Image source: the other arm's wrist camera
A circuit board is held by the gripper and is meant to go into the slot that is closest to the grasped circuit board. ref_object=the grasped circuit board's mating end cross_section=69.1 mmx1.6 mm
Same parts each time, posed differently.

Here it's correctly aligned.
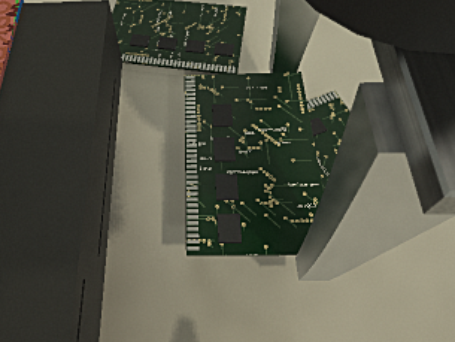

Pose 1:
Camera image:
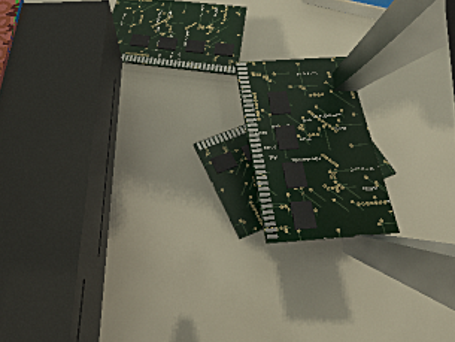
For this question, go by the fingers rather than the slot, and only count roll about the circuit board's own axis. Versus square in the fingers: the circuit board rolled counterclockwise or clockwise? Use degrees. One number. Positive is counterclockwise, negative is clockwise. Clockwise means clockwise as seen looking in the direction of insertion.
-16
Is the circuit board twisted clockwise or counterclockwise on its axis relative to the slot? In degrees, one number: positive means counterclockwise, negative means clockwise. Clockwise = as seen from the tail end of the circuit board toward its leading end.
6
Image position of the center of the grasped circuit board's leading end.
x=249, y=145
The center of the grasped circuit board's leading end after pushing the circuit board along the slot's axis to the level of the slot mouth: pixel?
x=110, y=147

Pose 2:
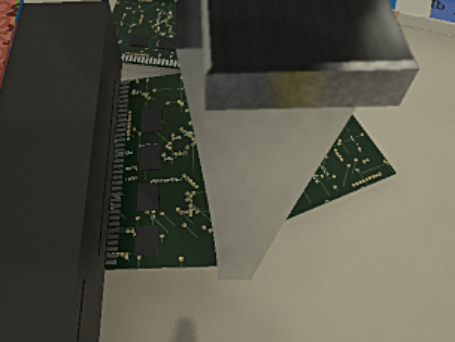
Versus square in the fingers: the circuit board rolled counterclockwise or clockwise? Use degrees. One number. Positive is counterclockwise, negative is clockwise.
9
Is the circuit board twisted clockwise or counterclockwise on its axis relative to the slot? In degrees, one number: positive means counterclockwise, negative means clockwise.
3
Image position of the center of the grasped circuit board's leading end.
x=113, y=166
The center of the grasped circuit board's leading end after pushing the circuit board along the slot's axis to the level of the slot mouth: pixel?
x=106, y=166

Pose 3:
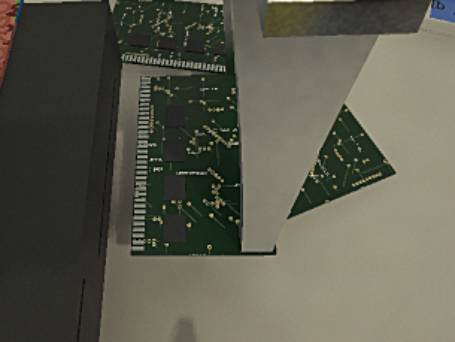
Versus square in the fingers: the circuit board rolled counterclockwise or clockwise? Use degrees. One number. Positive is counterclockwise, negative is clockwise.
11
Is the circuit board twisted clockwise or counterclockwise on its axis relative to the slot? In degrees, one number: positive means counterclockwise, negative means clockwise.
0
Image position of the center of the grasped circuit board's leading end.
x=136, y=156
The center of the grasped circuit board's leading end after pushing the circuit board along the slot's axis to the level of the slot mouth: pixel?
x=107, y=156

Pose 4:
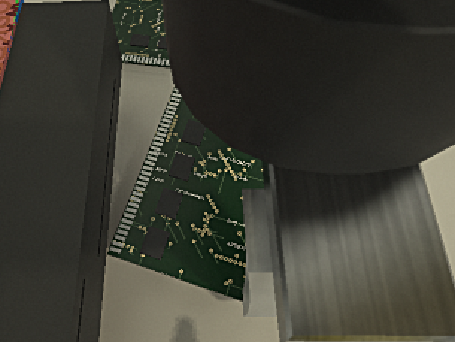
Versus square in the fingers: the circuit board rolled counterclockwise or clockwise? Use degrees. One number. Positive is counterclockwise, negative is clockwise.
0
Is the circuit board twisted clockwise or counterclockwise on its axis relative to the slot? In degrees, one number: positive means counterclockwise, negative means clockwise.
2
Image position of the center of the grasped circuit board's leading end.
x=144, y=161
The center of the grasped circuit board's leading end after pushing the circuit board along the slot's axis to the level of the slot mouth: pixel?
x=109, y=161

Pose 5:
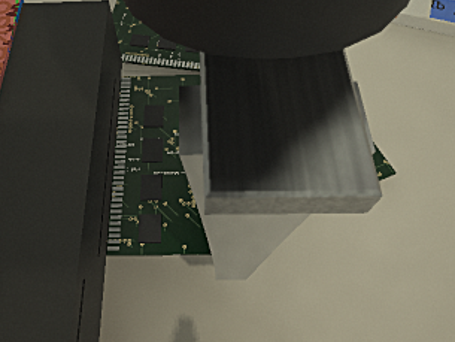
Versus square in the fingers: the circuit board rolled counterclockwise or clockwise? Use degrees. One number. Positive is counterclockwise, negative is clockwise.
0
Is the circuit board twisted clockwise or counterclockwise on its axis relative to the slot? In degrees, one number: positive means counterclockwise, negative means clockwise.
0
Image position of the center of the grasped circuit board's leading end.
x=114, y=156
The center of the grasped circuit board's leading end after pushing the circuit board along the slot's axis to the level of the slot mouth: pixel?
x=107, y=156

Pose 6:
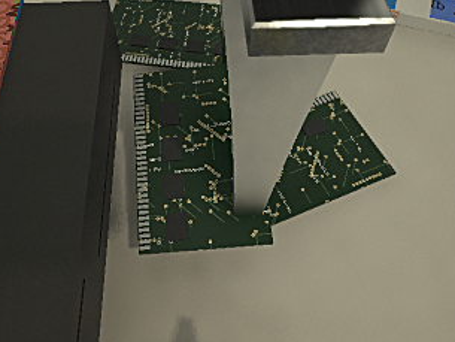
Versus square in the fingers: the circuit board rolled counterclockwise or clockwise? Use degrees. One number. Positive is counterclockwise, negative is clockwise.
15
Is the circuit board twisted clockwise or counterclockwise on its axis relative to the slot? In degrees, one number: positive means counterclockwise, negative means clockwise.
9
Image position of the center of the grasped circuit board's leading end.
x=136, y=157
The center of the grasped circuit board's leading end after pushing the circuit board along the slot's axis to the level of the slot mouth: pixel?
x=111, y=158

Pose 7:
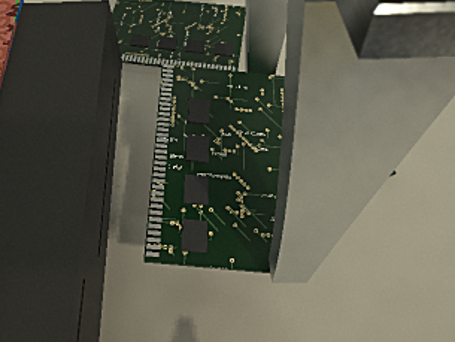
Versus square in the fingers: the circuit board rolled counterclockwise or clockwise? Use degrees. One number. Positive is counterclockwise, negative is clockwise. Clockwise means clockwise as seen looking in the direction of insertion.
10
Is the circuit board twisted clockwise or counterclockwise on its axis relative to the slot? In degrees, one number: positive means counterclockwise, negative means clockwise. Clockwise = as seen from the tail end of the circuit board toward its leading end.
0
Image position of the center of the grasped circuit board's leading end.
x=154, y=150
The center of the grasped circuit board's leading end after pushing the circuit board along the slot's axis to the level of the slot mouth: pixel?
x=98, y=151
